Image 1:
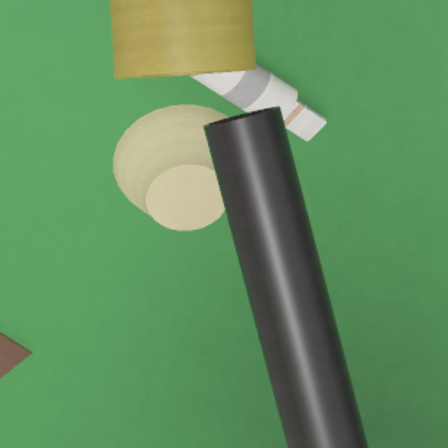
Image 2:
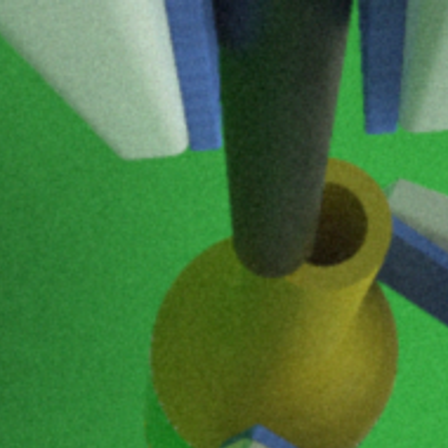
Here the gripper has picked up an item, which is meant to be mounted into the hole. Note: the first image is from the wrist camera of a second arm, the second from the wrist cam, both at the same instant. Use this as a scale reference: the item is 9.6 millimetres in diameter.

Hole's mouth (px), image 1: (184, 73)
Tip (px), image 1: (241, 116)
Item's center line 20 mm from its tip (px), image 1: (282, 273)
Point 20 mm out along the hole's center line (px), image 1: (194, 242)
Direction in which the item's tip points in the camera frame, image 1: [-0.26, -0.97, -0.03]
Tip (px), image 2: (273, 236)
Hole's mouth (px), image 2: (323, 223)
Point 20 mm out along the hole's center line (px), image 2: (351, 150)
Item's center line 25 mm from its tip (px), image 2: (275, 181)
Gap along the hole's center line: 5.5 mm
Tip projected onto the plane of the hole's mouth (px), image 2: (268, 254)
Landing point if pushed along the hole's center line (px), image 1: (238, 71)
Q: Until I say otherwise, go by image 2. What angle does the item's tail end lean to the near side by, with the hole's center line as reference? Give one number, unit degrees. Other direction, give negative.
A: 11
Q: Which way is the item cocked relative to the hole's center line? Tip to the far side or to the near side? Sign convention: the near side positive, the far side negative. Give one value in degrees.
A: -11
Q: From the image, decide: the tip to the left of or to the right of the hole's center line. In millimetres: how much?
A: 5.1 mm left
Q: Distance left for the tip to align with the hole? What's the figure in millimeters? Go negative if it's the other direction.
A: -5.1
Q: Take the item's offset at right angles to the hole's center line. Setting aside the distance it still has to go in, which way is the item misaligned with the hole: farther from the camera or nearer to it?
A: Nearer
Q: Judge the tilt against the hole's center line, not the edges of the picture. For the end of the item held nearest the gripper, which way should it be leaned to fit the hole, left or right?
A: right
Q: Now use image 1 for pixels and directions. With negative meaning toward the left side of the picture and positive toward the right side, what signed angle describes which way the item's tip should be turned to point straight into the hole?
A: +11°
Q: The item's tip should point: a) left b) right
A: b
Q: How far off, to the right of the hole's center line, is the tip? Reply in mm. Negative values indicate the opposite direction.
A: 6.4
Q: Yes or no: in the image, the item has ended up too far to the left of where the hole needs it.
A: No
